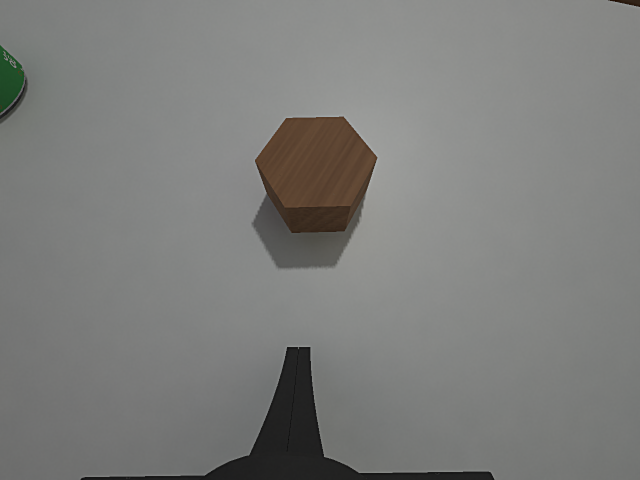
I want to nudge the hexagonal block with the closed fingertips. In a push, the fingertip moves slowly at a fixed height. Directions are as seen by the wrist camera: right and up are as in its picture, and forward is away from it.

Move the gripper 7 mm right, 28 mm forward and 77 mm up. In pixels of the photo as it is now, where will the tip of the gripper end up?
[313, 209]

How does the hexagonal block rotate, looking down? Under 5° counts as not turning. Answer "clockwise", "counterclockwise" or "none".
none
